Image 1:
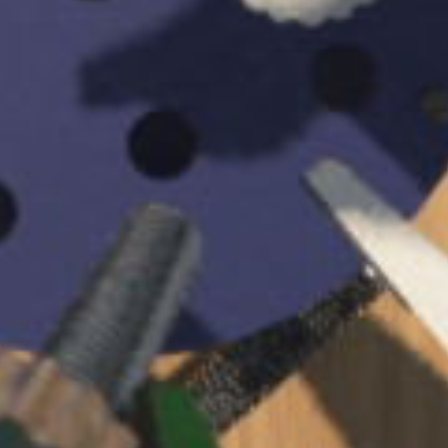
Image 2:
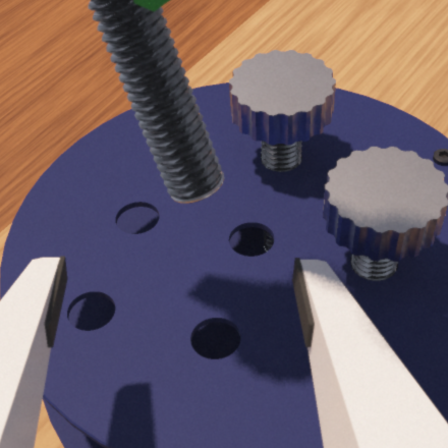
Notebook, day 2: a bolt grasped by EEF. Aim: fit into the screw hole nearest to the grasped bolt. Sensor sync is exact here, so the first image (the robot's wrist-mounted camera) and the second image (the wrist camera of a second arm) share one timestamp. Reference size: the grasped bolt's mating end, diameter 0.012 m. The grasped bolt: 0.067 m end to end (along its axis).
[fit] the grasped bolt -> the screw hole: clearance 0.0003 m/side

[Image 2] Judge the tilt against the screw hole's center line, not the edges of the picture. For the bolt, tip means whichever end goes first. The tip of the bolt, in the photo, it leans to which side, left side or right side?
right

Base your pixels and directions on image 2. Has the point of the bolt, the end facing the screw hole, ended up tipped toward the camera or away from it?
Toward the camera

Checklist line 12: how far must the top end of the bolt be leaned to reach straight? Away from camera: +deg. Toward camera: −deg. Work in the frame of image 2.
-13°

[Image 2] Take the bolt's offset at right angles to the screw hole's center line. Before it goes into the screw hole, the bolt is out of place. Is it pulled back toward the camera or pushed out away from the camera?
Pushed out

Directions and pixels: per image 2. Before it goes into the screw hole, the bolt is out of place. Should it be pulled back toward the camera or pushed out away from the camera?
Pulled back

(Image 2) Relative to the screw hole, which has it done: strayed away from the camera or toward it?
away
